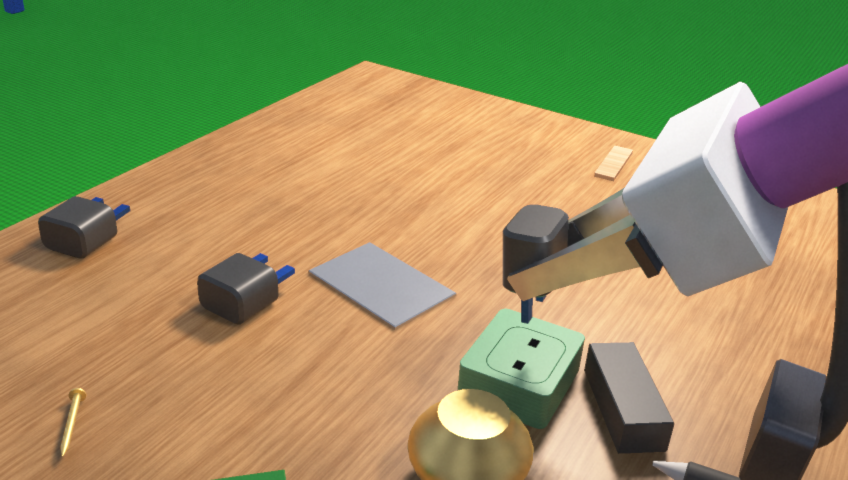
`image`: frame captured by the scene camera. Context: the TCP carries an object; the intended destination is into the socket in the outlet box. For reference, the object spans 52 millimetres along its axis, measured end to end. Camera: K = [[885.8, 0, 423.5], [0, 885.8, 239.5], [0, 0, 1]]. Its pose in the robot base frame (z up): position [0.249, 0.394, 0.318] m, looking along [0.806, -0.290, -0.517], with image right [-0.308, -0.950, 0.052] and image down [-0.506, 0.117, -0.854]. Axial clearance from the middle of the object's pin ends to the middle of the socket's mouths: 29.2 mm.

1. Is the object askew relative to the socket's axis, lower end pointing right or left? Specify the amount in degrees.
Right, 6°

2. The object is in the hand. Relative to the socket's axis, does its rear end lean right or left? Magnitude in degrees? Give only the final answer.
Left, 6°

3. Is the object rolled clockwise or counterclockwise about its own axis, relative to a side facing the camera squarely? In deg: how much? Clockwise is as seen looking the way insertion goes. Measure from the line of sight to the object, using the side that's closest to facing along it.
Clockwise, 19°

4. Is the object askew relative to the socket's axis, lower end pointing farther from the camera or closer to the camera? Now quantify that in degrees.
Closer, 2°

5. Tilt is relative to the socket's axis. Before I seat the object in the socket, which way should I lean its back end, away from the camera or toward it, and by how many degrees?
Toward the camera, by 2 degrees.

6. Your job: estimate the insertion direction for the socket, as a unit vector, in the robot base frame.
[0.00, 0.00, -1.00]

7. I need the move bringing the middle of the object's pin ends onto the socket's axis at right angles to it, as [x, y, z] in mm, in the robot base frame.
[0.4, 0.4, 0.0]

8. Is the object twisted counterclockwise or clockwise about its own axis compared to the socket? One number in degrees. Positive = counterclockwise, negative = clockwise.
1
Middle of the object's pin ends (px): (533, 309)
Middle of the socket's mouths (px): (526, 353)
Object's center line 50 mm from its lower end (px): (536, 224)
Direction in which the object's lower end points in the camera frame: [0.04, 0.88, 0.48]
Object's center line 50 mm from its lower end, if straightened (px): (545, 226)
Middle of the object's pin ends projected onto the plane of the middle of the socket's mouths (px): (527, 354)
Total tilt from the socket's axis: 6°
